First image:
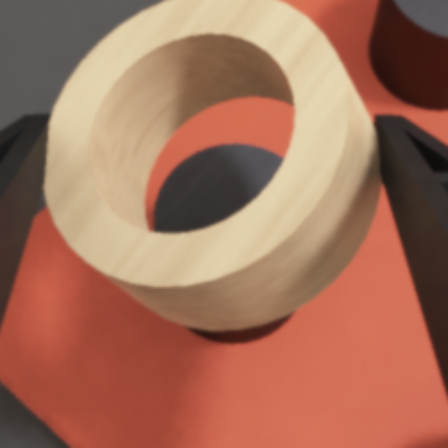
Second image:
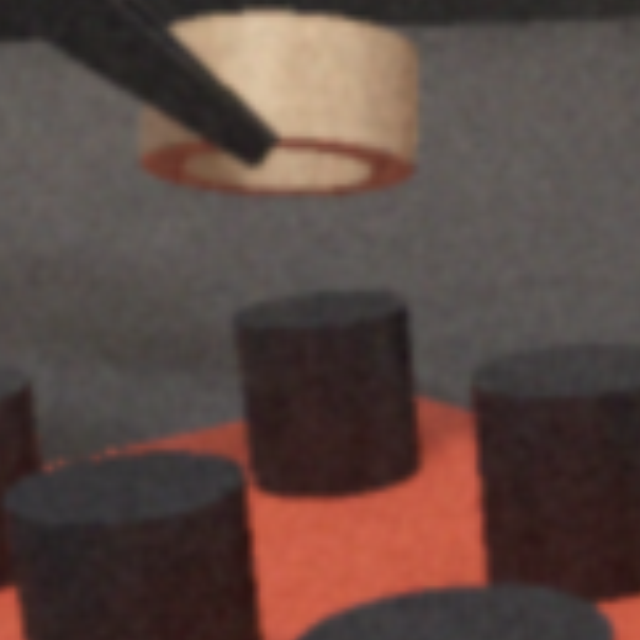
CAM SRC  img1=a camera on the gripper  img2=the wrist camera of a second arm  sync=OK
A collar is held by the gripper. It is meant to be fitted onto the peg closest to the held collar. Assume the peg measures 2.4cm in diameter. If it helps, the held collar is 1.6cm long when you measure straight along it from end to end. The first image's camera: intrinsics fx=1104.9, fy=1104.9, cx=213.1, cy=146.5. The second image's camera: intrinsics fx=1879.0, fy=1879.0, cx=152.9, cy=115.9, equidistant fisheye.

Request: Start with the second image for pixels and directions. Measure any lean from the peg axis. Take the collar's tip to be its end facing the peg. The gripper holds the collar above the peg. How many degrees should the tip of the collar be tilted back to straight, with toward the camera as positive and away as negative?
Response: -20°
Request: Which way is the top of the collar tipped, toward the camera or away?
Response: away
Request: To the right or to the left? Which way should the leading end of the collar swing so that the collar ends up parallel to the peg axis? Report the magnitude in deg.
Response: 7 degrees right
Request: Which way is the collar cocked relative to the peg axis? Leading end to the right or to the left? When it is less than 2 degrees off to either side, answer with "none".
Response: Left
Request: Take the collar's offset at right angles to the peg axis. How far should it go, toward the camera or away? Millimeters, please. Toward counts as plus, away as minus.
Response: +2 mm
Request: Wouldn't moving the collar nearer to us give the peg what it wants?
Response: Yes
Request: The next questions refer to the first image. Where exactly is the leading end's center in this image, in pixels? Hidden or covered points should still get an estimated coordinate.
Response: [236, 186]
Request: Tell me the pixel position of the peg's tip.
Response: [235, 216]
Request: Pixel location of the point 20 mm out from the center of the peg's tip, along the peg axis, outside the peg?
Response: [238, 155]
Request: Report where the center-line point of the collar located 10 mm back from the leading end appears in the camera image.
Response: [208, 153]
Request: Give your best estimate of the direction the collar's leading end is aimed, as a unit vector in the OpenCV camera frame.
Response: [0.36, 0.43, 0.83]
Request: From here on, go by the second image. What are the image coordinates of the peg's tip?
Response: [320, 308]
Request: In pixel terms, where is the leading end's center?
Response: [277, 169]
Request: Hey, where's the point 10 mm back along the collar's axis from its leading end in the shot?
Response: [279, 98]
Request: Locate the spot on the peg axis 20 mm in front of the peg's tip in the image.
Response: [305, 164]
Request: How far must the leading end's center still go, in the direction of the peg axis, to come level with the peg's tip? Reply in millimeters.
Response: 19 mm
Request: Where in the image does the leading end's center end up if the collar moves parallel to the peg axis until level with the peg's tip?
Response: [291, 309]
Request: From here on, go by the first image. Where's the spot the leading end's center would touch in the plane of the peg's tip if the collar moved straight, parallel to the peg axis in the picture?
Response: [234, 243]
